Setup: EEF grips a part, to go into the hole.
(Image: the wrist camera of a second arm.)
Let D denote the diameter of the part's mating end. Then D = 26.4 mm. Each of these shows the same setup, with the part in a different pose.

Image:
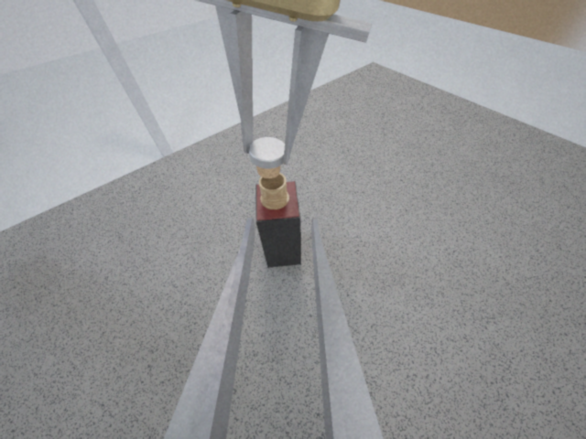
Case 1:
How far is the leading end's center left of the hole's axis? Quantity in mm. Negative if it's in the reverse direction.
2

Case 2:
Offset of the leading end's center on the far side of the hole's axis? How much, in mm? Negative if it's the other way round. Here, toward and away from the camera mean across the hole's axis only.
-5

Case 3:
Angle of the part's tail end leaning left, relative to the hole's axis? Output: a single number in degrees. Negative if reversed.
-4.8

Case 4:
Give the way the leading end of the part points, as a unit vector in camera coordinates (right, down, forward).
[-0.05, 0.60, 0.80]

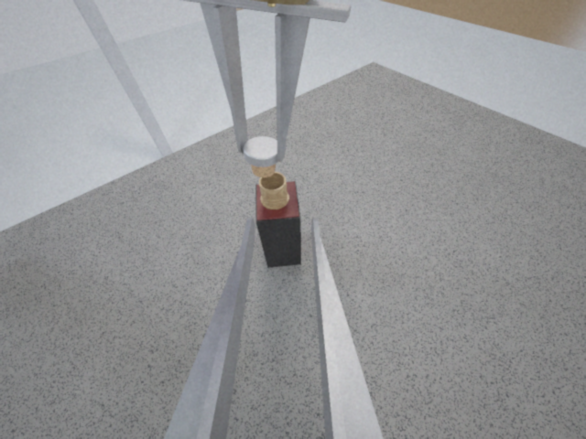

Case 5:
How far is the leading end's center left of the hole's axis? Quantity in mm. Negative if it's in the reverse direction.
8

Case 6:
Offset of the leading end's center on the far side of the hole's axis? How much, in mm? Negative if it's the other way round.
-4

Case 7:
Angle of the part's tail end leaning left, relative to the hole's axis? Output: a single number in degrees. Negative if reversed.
-4.8

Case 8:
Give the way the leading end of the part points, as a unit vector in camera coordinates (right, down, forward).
[-0.05, 0.63, 0.78]

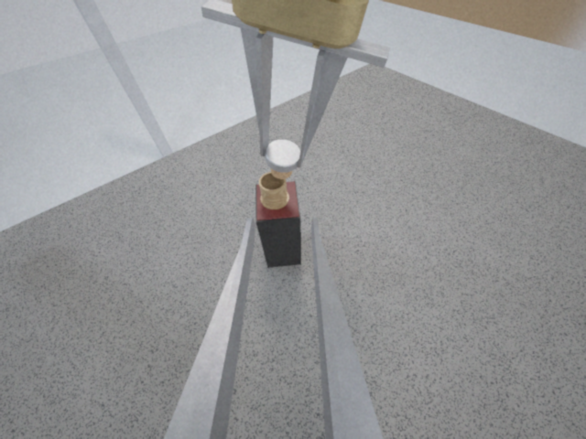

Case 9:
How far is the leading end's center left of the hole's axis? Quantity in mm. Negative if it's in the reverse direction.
-12

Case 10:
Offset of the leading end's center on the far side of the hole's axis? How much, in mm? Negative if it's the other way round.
4

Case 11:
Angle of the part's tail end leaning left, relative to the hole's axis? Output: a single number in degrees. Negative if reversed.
-7.0

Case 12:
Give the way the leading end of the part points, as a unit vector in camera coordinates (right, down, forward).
[-0.11, 0.48, 0.87]

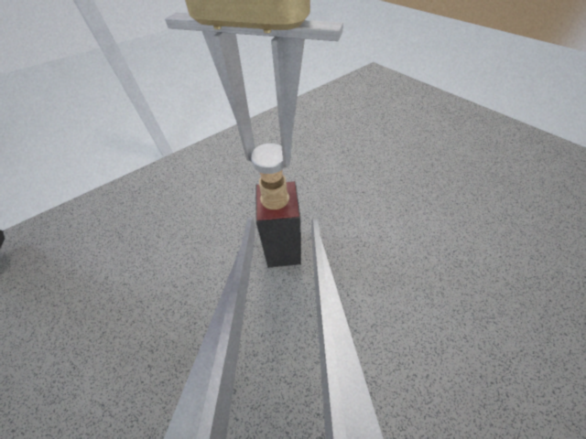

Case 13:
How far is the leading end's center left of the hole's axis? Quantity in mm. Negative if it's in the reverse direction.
0

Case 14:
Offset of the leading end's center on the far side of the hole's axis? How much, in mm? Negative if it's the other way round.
0

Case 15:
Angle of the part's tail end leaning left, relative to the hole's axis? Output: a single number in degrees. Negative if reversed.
0.0

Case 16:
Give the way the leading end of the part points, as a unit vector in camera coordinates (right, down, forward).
[0.03, 0.59, 0.81]

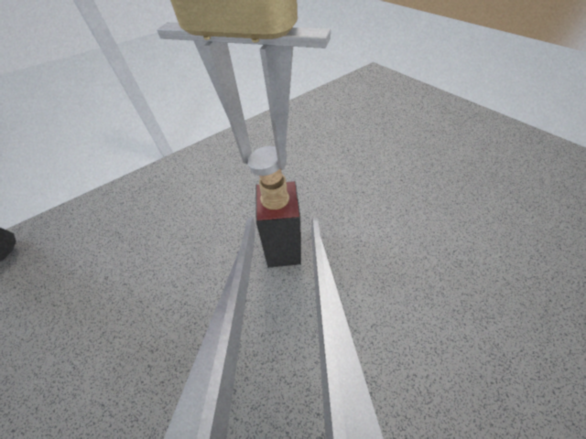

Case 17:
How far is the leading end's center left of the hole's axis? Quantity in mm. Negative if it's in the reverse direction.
0

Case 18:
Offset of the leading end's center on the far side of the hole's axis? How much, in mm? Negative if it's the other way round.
0

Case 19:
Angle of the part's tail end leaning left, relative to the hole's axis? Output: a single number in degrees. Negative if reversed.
10.3

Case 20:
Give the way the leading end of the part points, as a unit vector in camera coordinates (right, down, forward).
[0.22, 0.61, 0.76]

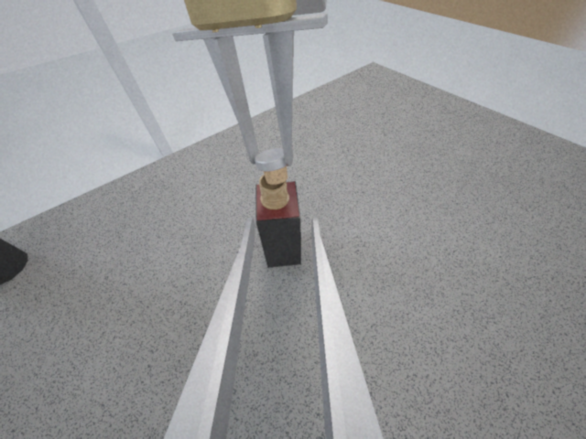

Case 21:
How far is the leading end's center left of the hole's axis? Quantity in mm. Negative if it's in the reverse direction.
-6

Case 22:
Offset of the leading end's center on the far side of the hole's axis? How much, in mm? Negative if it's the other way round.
-2

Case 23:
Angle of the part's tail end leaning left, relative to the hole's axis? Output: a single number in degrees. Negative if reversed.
6.2

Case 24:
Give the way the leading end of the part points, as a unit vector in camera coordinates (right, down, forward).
[0.18, 0.80, 0.57]
